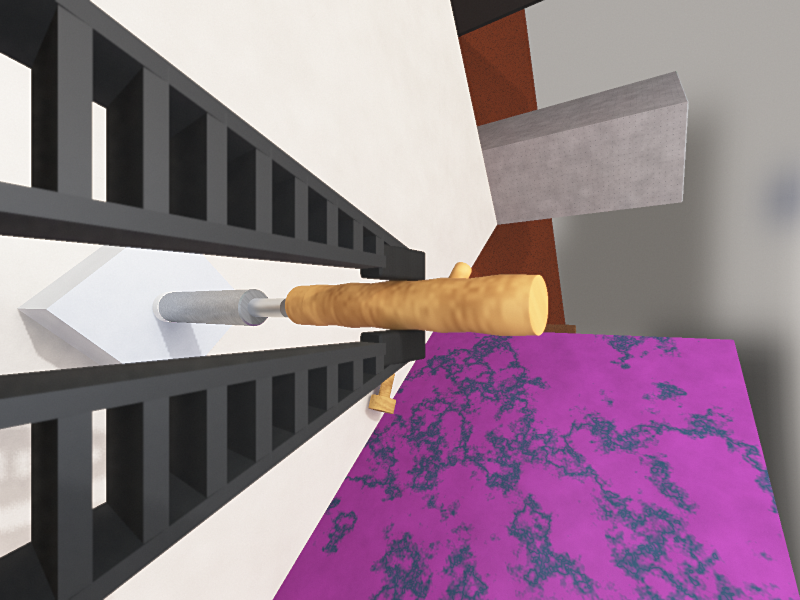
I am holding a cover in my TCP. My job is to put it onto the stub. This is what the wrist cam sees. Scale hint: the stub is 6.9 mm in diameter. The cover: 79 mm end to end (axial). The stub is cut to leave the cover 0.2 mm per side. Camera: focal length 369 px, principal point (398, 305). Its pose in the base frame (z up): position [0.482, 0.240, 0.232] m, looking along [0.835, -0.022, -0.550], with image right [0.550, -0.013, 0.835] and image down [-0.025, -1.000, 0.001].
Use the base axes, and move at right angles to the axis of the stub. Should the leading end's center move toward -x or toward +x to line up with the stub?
+x
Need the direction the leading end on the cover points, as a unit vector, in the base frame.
[0.08, 0.00, -1.00]
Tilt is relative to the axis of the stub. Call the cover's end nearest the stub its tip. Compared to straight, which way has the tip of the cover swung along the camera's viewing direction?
Away from the camera
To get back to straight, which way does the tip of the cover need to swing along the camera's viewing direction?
Toward the camera
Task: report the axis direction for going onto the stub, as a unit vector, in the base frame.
[0.00, 0.00, -1.00]
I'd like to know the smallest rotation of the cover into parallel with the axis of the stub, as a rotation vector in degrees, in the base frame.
[0, 5, 0]
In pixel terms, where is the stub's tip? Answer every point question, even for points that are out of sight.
(287, 307)
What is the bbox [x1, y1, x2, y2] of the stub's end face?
[279, 298, 295, 317]
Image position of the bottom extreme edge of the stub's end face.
(287, 317)
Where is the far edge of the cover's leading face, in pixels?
(316, 305)
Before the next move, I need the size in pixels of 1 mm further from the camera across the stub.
2.3
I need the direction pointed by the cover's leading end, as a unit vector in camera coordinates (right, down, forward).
[-0.79, 0.00, 0.62]
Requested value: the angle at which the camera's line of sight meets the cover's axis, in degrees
36.9 deg
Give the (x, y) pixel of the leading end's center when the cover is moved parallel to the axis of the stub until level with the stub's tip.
(285, 305)
